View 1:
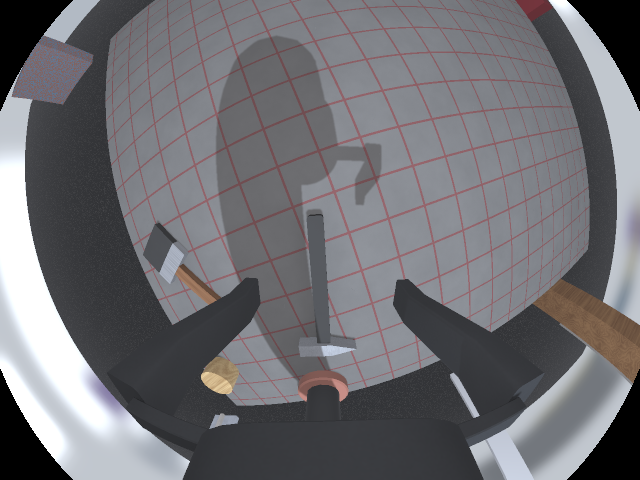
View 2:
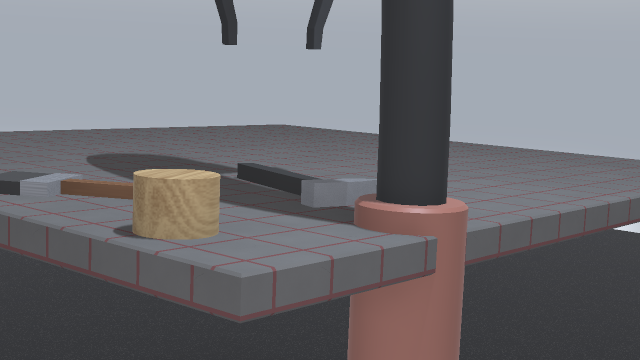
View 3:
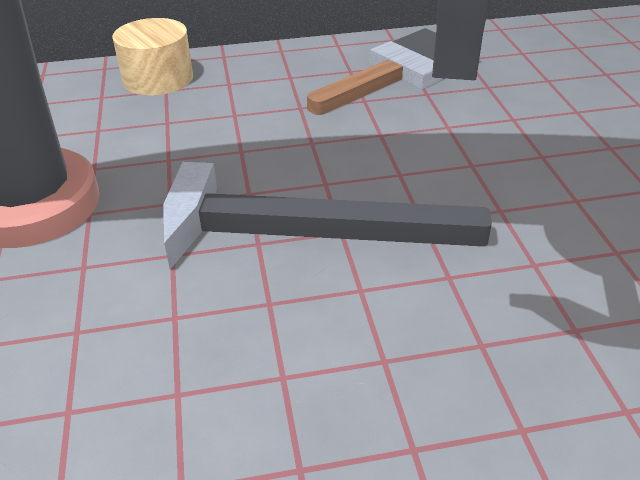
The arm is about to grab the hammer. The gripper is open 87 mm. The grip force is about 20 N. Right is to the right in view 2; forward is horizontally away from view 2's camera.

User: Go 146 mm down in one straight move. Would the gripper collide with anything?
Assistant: Yes.
